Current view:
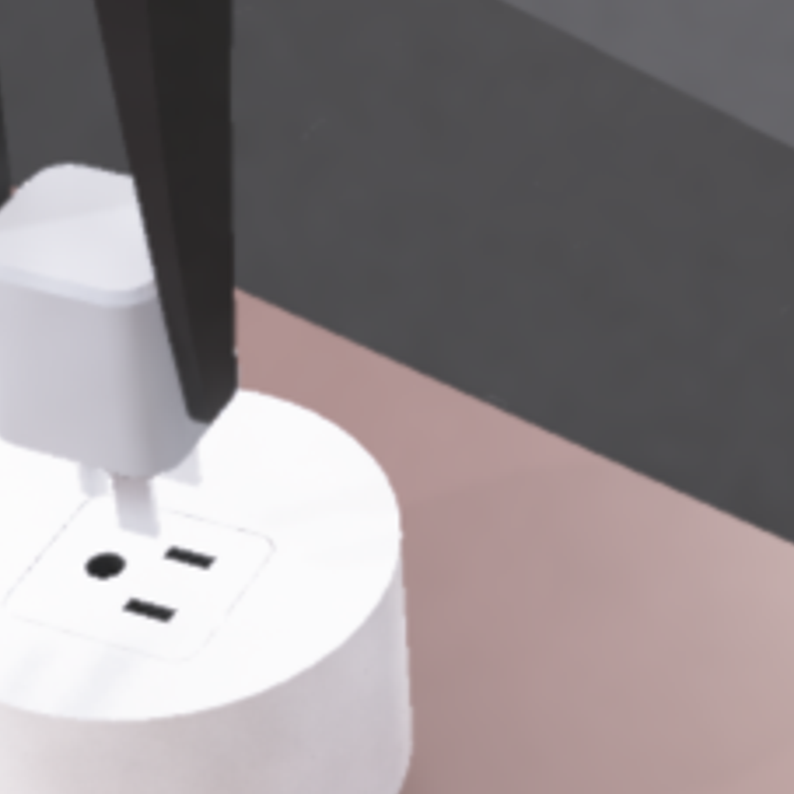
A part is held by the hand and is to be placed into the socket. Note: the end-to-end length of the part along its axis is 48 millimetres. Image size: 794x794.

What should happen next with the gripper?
It's lined up and straight, so push it straight in.
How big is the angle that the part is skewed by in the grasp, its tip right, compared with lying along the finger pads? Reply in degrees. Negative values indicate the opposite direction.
0
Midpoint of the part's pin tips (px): (130, 499)
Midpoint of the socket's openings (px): (139, 575)
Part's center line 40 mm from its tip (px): (98, 272)
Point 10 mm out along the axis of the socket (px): (132, 524)
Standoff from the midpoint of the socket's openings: 14.4 mm
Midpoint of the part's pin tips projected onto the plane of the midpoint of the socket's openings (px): (141, 573)
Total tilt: 0°
